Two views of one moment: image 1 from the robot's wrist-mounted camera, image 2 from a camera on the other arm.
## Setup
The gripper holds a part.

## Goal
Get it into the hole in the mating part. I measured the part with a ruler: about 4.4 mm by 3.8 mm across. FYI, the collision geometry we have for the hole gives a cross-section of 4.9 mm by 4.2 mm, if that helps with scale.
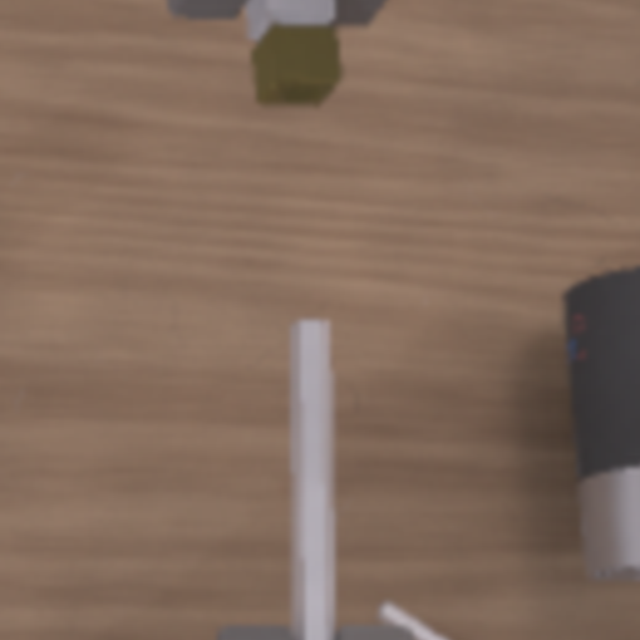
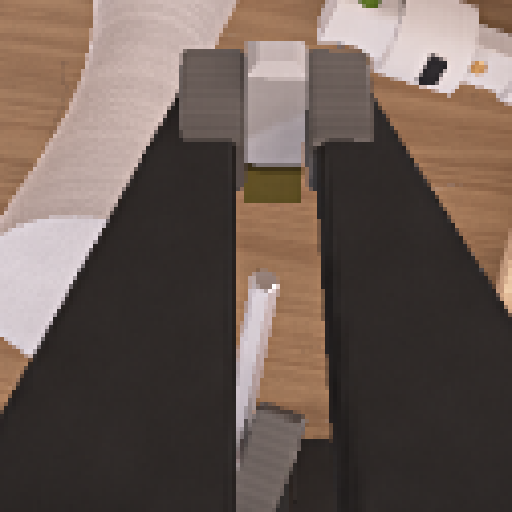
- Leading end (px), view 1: (309, 324)
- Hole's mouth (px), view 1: (299, 94)
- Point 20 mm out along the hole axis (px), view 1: (319, 274)
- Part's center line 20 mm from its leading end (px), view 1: (312, 506)
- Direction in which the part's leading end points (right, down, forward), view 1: [-0.01, -0.99, 0.13]
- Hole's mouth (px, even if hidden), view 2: (271, 186)
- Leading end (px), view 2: (265, 279)
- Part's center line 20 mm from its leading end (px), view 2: (250, 359)
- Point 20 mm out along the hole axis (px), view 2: (267, 282)
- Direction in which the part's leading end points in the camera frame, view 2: [0.10, -0.76, -0.64]
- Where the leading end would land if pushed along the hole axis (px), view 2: (269, 164)
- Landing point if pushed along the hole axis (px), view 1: (286, 109)
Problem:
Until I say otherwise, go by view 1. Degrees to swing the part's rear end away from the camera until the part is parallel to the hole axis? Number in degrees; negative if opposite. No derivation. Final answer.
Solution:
+1
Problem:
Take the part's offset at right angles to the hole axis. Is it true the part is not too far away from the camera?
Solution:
No
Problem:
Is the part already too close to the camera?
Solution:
No
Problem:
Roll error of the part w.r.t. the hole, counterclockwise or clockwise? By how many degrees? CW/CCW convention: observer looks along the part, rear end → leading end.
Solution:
Unclear from this view: probably between 8° clockwise and 30° counterclockwise. A closer look or another angle would help.
